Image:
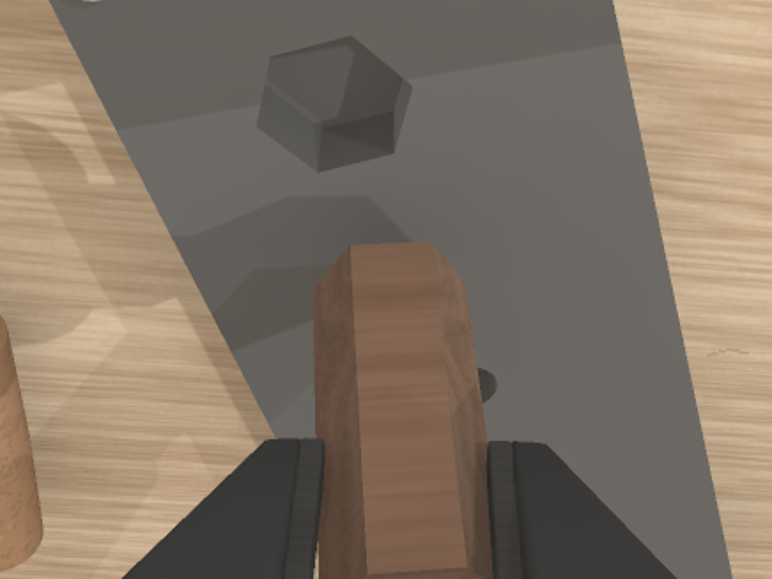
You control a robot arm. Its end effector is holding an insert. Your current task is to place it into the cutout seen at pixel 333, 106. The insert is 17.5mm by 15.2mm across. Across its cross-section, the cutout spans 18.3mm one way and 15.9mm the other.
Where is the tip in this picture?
(389, 285)

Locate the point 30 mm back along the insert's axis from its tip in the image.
(409, 536)

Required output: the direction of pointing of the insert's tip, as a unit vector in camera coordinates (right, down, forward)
[-0.09, -0.73, 0.68]

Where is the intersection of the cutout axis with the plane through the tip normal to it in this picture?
(330, 148)

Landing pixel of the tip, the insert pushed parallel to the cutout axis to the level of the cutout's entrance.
(389, 239)

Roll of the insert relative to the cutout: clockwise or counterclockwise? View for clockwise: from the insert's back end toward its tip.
clockwise

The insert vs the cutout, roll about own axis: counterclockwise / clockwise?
clockwise

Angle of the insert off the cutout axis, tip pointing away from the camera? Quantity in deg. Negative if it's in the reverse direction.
-13

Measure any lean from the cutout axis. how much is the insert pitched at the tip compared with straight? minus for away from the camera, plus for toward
+13°

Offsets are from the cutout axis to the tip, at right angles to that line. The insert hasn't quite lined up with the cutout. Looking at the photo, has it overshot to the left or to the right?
It has overshot to the right.

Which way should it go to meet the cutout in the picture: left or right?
Left

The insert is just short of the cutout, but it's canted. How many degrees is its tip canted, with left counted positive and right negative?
+4°

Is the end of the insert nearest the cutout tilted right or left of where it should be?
left

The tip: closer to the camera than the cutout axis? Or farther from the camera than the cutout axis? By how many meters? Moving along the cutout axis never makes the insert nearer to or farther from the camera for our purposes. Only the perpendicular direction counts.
farther, 0.018 m

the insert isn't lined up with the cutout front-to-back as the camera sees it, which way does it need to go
forward, toward the camera

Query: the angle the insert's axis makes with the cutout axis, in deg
13 degrees

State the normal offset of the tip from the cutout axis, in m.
0.020 m
